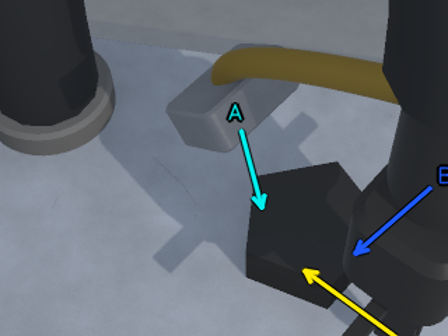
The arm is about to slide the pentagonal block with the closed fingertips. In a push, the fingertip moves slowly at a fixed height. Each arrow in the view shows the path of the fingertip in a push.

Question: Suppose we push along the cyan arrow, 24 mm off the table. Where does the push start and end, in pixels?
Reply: From [241, 131] to [261, 207]

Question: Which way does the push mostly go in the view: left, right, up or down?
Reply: down

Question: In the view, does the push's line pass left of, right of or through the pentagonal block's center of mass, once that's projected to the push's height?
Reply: Left of it

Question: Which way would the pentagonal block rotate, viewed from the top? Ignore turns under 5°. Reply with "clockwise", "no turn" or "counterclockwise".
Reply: counterclockwise
